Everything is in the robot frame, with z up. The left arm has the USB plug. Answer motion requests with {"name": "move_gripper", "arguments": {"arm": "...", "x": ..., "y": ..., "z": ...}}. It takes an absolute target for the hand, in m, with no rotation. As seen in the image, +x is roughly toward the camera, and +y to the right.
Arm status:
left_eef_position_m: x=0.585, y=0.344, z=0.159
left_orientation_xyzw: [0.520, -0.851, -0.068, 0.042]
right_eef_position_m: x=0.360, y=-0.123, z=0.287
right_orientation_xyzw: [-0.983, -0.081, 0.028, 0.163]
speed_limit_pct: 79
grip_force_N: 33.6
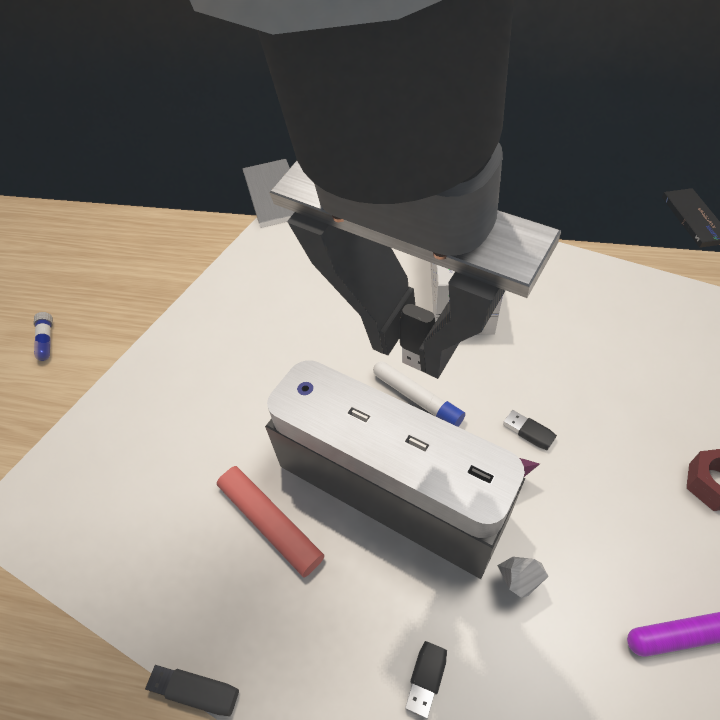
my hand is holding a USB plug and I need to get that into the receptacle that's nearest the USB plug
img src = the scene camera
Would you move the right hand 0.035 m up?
{"name": "move_gripper", "arguments": {"arm": "right", "x": 0.360, "y": -0.123, "z": 0.322}}
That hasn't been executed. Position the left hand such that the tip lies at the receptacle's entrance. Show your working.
Now at x=0.585, y=0.344, z=0.159
Move by x=0.000, y=0.002, z=-0.069
x: 0.585 + 0.000 = 0.585
y: 0.344 + 0.002 = 0.346
z: 0.159 - 0.069 = 0.090
Answer: {"name": "move_gripper", "arguments": {"arm": "left", "x": 0.585, "y": 0.346, "z": 0.090}}
